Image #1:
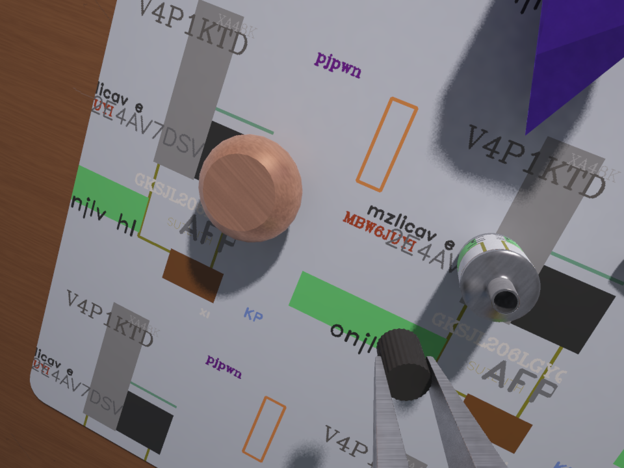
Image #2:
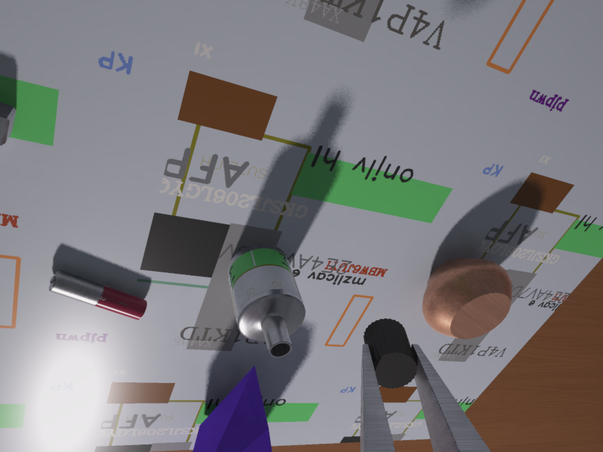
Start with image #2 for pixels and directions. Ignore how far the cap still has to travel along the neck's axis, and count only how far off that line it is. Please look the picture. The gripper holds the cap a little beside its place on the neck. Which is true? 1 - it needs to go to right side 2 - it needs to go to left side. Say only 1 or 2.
2
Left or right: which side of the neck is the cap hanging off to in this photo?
right
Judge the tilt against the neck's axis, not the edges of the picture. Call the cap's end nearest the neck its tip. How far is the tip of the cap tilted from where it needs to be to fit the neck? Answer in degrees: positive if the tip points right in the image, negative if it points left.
+10°
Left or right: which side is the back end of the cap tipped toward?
Left
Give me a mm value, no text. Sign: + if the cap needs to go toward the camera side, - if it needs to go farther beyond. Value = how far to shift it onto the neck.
-5.1
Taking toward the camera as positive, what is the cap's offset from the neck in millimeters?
5.1 mm
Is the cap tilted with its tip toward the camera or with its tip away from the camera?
It's tilted 16° with its tip away from the camera.
